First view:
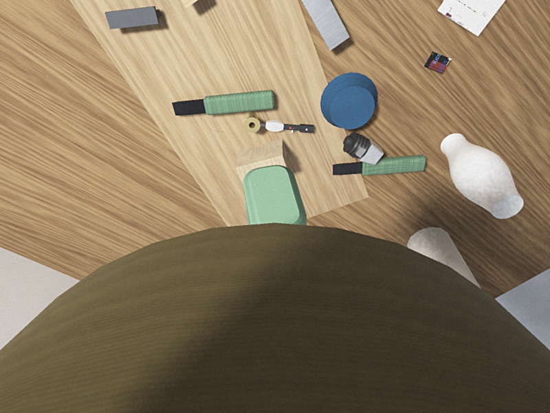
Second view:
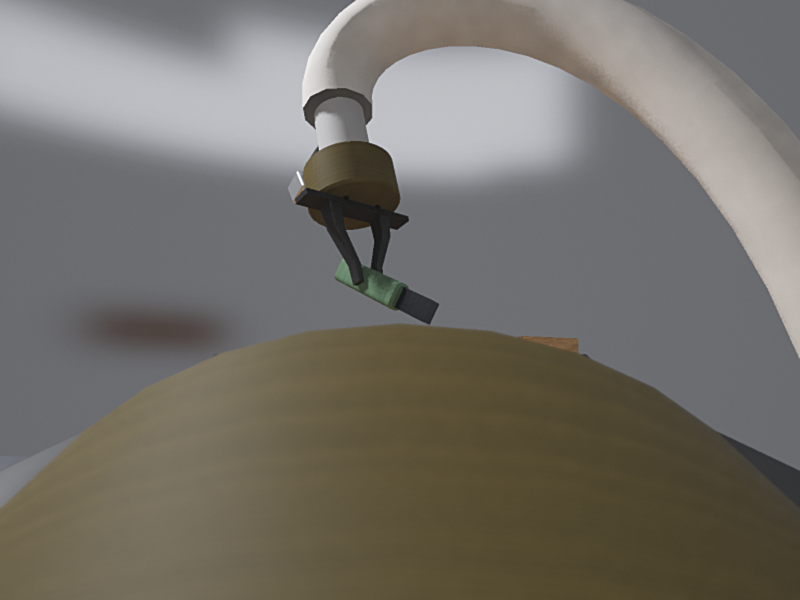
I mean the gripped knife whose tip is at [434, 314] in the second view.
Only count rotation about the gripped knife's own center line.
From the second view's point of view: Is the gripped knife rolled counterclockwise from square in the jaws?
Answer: no

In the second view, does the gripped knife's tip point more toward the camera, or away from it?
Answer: toward

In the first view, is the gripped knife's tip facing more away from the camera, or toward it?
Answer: away
